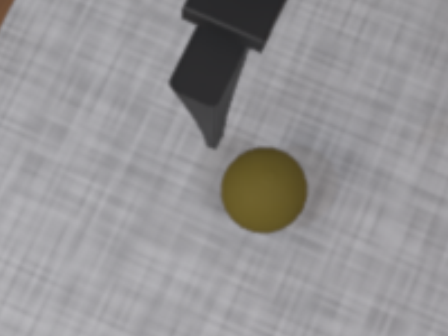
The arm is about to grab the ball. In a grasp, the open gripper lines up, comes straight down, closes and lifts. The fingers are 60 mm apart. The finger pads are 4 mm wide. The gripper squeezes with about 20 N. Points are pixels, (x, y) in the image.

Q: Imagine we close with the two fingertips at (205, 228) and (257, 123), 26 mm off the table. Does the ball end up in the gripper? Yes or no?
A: No
